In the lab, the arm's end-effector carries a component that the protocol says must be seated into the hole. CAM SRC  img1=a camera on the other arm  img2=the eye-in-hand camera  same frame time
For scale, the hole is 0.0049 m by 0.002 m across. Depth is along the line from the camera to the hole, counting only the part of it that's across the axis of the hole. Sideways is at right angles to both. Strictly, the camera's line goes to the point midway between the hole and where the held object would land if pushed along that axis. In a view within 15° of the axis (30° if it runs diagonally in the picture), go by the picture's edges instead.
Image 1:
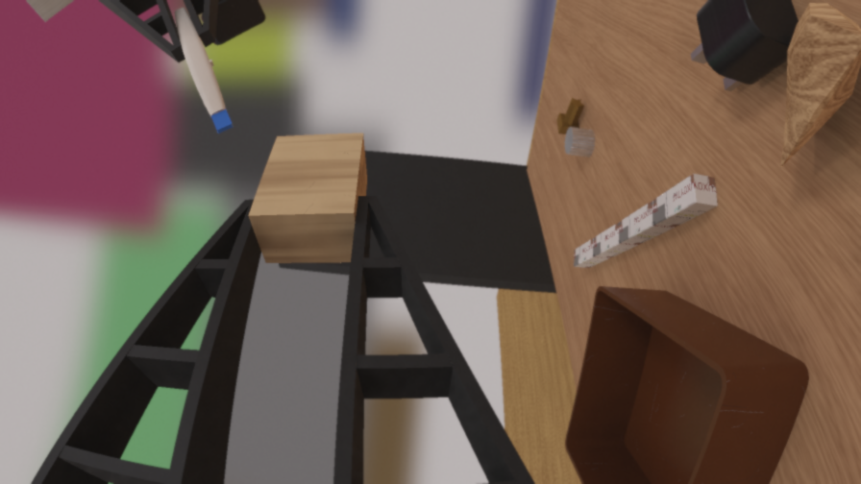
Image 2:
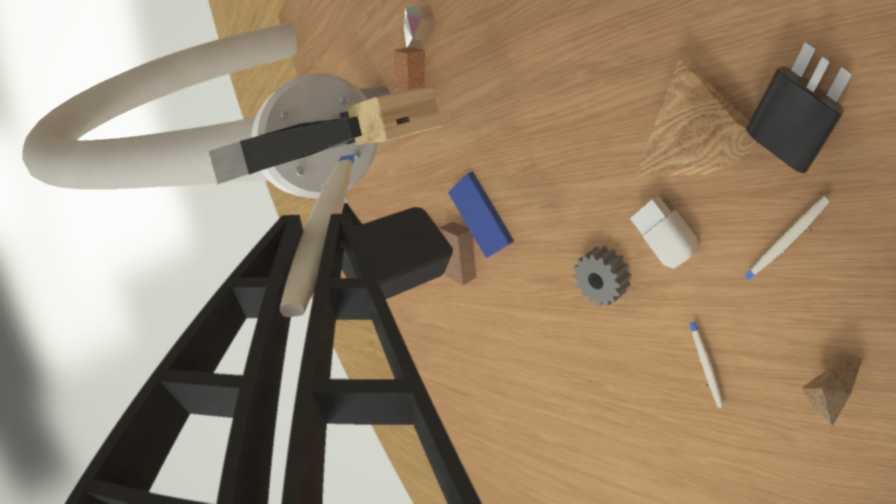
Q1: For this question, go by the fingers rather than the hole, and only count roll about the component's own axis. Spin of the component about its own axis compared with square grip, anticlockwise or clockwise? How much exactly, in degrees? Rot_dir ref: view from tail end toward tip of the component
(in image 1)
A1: Anticlockwise, 8.7 degrees
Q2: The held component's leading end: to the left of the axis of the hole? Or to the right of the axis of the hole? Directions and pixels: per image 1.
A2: Left
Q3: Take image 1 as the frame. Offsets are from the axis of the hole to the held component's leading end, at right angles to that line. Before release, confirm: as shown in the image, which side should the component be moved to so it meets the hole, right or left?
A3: Right
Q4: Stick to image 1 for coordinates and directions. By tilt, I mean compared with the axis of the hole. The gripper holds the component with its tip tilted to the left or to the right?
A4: The tip is tilted to the right.
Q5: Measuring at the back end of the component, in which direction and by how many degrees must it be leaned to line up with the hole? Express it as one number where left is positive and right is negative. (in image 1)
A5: -33.8°
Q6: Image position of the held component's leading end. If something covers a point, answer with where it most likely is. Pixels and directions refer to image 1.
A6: (225, 128)
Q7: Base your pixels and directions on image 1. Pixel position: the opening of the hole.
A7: (309, 151)
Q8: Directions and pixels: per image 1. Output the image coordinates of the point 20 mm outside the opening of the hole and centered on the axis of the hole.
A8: (321, 110)
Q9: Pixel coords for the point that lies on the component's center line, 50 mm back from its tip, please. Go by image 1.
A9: (189, 39)
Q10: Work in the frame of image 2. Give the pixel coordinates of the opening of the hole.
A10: (402, 120)
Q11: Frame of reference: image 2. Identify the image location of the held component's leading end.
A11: (348, 157)
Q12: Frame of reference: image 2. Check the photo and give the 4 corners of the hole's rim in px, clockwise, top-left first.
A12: (395, 119), (408, 116), (410, 121), (397, 125)
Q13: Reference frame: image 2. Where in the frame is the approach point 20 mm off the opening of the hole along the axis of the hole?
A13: (432, 114)
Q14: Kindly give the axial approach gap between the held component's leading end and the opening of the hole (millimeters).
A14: 3.0 mm
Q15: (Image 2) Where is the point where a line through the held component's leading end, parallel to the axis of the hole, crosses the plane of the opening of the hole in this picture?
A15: (344, 157)
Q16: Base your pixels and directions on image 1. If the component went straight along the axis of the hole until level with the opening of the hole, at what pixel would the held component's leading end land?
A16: (221, 135)
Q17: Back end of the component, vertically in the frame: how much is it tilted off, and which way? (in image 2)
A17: 16.7°, down
